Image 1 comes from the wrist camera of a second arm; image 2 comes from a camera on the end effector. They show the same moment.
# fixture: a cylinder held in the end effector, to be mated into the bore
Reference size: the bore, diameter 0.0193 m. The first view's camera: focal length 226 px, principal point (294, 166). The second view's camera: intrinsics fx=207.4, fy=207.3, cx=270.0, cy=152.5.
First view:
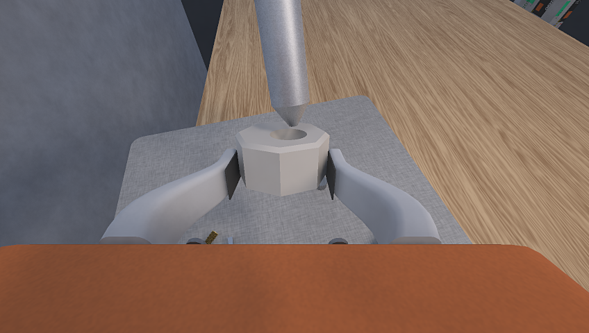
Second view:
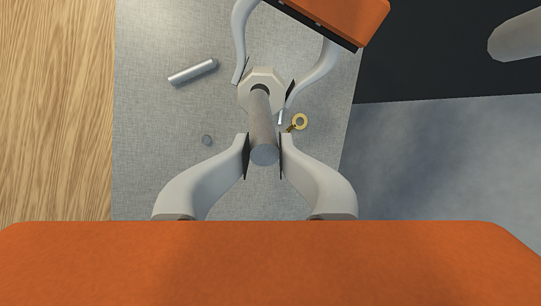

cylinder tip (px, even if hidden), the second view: (257, 93)
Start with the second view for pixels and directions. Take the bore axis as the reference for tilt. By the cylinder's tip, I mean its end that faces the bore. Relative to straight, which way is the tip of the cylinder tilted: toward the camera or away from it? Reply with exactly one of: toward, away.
toward
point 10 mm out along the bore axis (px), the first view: (288, 114)
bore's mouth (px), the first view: (288, 134)
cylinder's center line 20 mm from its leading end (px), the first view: (288, 83)
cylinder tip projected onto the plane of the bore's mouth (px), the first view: (293, 134)
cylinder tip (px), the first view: (293, 125)
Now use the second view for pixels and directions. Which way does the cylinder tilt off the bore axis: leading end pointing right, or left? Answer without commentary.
left
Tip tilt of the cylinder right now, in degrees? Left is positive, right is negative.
+7°
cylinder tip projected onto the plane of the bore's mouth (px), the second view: (257, 91)
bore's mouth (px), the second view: (259, 93)
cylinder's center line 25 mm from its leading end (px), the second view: (258, 105)
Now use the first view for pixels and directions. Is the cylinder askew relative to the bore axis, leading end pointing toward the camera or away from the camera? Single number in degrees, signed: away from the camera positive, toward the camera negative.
0
